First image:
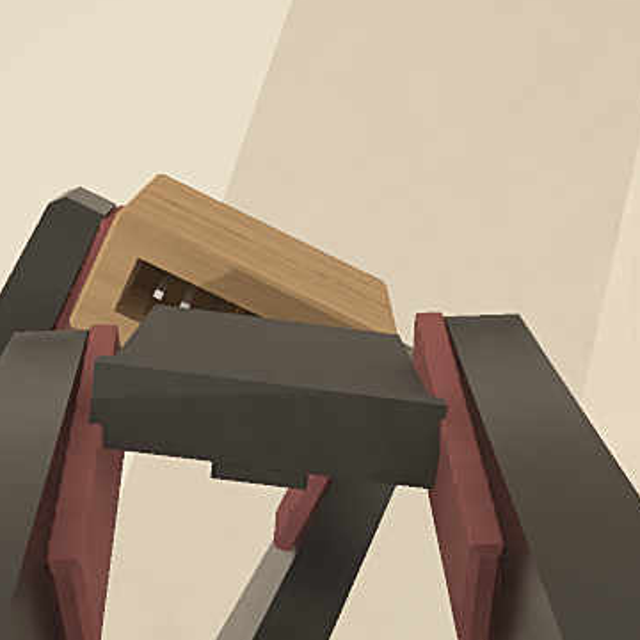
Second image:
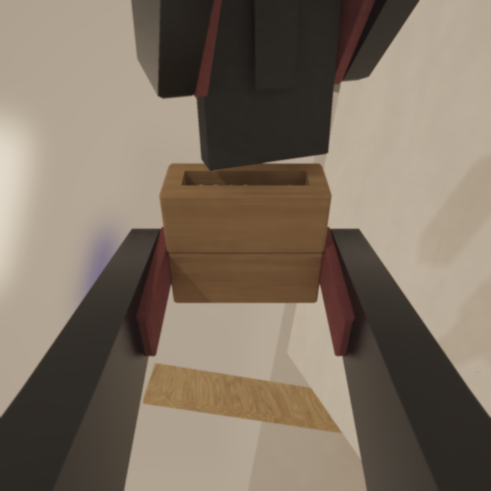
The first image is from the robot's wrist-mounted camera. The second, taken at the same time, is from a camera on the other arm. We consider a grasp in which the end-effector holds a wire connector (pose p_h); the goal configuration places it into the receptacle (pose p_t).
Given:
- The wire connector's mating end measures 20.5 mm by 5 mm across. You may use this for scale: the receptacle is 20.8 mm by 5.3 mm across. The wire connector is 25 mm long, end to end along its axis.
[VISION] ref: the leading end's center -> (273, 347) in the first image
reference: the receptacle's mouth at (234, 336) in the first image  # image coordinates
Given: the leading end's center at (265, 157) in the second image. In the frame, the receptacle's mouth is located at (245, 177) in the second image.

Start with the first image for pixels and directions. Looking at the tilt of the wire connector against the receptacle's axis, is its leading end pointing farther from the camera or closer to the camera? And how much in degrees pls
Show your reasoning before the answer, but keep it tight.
Leading end at (273, 347)
20 mm back along its center line: (267, 405)
If it were straight, that would be at (261, 432)
The difference has a component of 27.2 px closer to the camera
At about 13.98 px/mm, that's 27.2 / 13.98 = 1.9 mm
Its tail end leans asin(1.9 / 20) = 5° that way, so its leading end points farther from the camera
Final answer: farther, 5 degrees
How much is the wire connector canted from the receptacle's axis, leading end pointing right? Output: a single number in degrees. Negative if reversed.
0
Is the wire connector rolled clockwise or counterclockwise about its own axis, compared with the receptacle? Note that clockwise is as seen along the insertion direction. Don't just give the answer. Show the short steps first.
Across its leading end, its midline runs from (153, 332) to (394, 362)
Matched to the receptacle, that would run from (164, 294) to (382, 400)
So it's rolled about 19° counterclockwise
Final answer: counterclockwise
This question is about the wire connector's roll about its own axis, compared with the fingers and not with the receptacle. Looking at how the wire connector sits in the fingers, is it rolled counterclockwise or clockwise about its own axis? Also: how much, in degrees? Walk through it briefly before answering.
Across its leading end, its midline runs from (153, 332) to (394, 362)
Square in the fingers, that would run from (153, 351) to (395, 344)
So it's rolled about 9° clockwise
Final answer: clockwise, 9 degrees
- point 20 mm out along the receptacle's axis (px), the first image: (212, 414)
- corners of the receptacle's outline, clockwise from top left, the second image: (184, 170), (306, 170), (309, 185), (181, 185)
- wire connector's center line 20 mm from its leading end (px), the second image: (265, 21)
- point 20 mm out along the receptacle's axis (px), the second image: (245, 48)
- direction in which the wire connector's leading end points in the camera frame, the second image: [0.02, 0.86, 0.52]
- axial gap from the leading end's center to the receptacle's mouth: 3.0 mm
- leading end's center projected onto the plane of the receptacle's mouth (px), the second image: (264, 173)
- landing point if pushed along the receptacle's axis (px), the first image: (275, 338)
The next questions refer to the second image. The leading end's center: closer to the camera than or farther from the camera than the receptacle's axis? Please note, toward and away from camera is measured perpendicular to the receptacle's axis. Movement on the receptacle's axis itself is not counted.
farther
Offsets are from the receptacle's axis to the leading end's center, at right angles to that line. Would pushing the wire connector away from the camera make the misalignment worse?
Yes
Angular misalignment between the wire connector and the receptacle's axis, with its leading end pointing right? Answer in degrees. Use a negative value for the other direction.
1
